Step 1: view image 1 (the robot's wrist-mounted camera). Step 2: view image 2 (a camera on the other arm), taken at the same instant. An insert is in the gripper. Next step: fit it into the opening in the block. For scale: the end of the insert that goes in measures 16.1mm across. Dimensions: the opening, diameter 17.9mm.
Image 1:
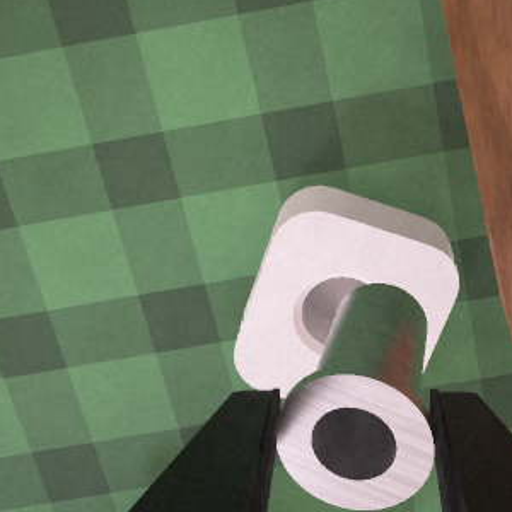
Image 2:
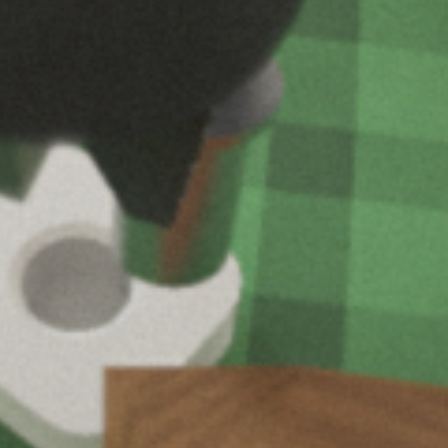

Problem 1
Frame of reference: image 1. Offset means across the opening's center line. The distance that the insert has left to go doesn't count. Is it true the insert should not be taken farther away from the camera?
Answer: No
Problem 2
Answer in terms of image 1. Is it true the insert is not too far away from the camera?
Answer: Yes
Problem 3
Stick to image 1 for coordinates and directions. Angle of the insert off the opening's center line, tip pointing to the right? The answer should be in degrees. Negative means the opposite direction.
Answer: 9.3
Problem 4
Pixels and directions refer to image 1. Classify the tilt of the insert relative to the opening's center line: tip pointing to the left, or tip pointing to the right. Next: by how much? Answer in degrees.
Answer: right, 9.3 deg
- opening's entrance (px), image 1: (342, 317)
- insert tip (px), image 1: (381, 324)
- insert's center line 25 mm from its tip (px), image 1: (358, 422)
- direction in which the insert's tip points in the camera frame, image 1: [0.15, -0.27, 0.95]
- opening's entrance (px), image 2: (76, 278)
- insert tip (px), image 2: (170, 242)
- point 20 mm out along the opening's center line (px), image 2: (72, 206)
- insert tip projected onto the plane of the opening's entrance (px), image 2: (163, 347)
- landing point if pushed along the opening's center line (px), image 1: (376, 246)
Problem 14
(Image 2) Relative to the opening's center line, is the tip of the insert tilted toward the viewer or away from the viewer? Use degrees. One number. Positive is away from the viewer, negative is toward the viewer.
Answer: -8.7
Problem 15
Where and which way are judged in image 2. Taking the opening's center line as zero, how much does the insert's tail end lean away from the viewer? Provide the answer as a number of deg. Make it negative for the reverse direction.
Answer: 8.7
